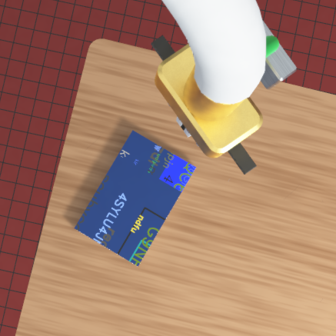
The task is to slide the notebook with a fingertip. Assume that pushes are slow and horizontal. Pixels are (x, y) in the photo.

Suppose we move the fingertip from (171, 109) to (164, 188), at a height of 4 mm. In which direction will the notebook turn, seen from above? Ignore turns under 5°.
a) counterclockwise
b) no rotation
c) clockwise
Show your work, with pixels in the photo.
In the photo, it goes mostly down.
The center of mass is at (135, 198).
The push's line passes right of the center of mass.
Pushing down, right of the center of mass, turns it clockwise.
Answer: c
